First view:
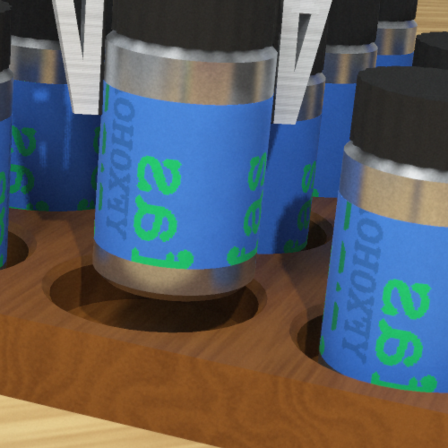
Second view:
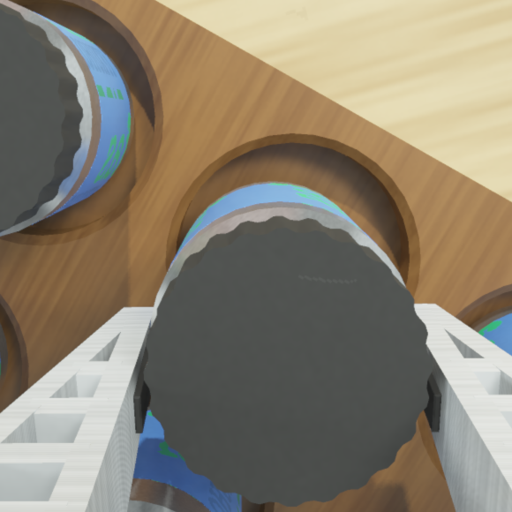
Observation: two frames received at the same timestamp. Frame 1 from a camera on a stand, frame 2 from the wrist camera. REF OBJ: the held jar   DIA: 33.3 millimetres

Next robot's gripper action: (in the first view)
Move the held jar 3.4 mm left. Then push it straight in.
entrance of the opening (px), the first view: x=155, y=288
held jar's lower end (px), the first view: x=173, y=274
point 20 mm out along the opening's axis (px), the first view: x=163, y=194
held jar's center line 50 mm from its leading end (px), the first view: x=193, y=33
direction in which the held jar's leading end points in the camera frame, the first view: [-0.11, 0.94, 0.31]
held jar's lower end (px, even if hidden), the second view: x=271, y=273
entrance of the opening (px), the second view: x=292, y=261
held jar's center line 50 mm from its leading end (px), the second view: x=282, y=343
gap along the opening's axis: 2.4 mm
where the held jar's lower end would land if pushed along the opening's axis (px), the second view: x=271, y=271
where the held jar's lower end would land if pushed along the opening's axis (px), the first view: x=172, y=285
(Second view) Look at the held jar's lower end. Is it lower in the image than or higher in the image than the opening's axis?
lower
